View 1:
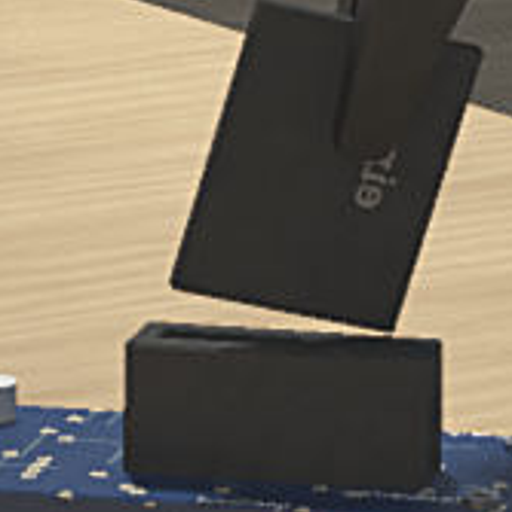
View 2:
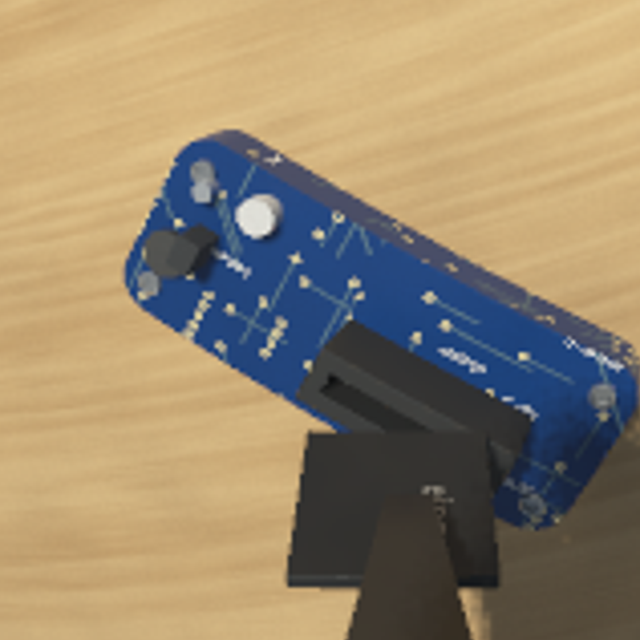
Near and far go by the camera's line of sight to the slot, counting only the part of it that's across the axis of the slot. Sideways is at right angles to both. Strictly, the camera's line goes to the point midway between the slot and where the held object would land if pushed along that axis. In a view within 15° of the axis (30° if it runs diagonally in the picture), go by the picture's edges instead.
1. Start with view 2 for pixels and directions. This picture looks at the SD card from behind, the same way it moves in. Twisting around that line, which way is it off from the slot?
Counterclockwise.

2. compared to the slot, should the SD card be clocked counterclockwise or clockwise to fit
clockwise

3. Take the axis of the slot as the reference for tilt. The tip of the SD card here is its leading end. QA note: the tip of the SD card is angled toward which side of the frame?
Left

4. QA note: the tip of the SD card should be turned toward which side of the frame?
Right
